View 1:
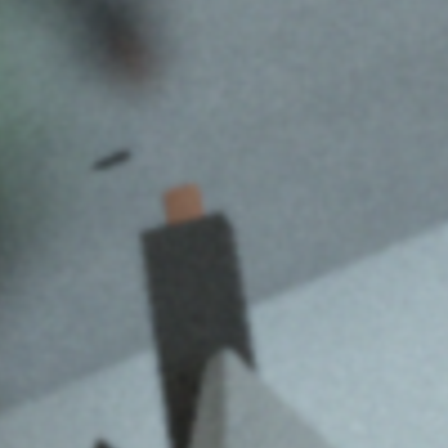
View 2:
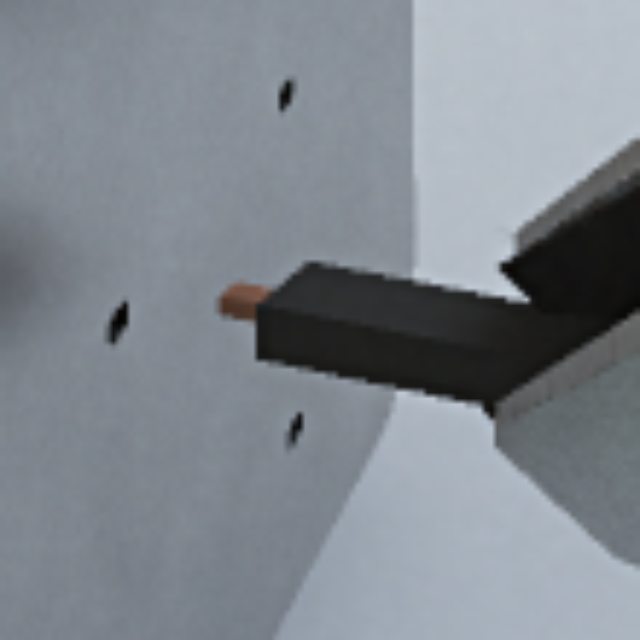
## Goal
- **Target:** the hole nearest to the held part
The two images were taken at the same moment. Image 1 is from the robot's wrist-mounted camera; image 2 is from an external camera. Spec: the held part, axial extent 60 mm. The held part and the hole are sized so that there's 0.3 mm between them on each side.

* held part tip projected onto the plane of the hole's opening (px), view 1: [163, 138]

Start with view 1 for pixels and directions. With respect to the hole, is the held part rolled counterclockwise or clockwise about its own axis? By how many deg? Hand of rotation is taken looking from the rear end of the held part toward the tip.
Hard to tell from this view: probably between 16° clockwise and 12° counterclockwise. I'd look again from closer, or from another side.

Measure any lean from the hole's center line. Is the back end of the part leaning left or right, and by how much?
Left, 8°
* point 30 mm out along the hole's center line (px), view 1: [182, 392]
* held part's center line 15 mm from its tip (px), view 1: [199, 312]
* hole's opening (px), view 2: [118, 323]

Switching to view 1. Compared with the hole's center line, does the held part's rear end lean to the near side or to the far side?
far side

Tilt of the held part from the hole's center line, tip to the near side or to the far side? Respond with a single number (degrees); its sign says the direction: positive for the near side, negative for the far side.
2

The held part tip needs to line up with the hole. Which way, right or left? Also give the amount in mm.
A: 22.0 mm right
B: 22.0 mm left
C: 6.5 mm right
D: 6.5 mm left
D

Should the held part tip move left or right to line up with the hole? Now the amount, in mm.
left, 6.5 mm

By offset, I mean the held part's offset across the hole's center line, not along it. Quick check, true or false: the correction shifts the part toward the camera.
False

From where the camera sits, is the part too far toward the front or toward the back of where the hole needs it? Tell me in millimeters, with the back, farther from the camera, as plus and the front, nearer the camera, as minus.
-1.4 mm
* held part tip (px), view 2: [228, 298]
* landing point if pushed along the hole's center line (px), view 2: [144, 289]
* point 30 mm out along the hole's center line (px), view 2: [486, 367]
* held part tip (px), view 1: [180, 190]
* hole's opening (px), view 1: [112, 160]
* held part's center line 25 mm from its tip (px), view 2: [519, 356]
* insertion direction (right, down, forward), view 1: [-0.28, -0.86, 0.43]
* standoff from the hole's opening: 7.2 mm

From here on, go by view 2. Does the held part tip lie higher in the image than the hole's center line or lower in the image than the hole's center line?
higher

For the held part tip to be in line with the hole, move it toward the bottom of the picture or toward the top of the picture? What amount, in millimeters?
down, 3.0 mm

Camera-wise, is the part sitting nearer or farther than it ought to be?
farther

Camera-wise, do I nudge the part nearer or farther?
nearer
